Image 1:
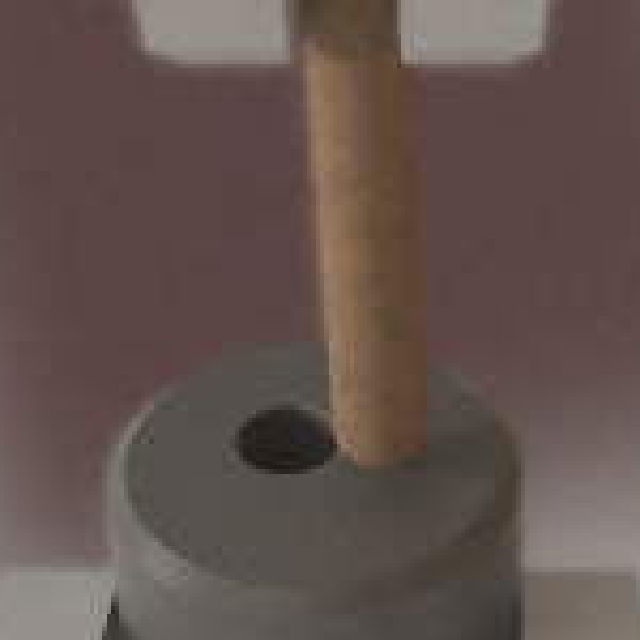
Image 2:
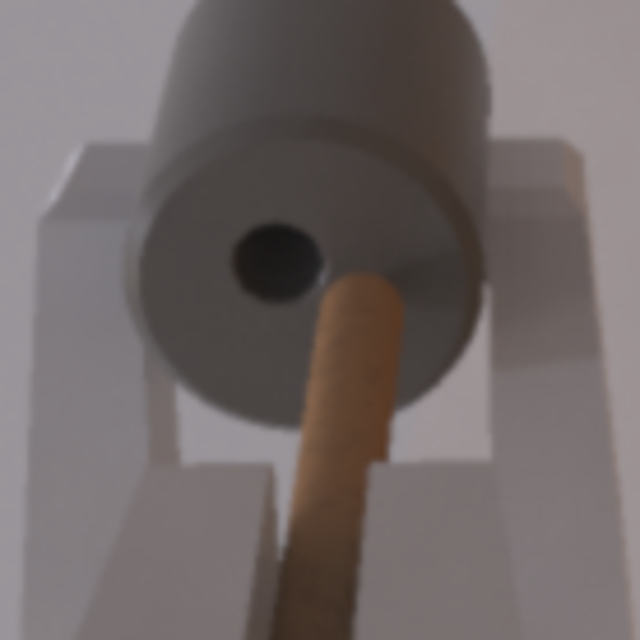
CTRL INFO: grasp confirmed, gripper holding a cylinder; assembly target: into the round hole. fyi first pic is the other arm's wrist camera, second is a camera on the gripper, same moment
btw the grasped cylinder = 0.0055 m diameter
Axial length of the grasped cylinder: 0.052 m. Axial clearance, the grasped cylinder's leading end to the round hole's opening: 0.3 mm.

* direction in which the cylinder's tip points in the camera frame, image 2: [0.00, -0.47, 0.88]
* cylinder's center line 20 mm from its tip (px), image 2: (343, 458)
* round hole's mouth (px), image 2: (278, 264)
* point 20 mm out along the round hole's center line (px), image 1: (268, 157)

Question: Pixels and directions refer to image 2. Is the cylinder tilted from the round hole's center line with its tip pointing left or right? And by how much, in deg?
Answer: 1° right
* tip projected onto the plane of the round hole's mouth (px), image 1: (383, 461)
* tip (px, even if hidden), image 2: (364, 293)
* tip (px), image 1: (383, 457)
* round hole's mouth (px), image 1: (288, 438)

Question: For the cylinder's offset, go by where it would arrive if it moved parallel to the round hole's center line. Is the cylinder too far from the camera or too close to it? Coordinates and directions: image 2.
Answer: Too far from the camera, by 1.2 mm.

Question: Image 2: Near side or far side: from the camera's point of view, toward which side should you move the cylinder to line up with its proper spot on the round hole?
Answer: Near side
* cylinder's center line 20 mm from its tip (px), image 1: (365, 174)
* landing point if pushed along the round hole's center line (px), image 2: (365, 291)
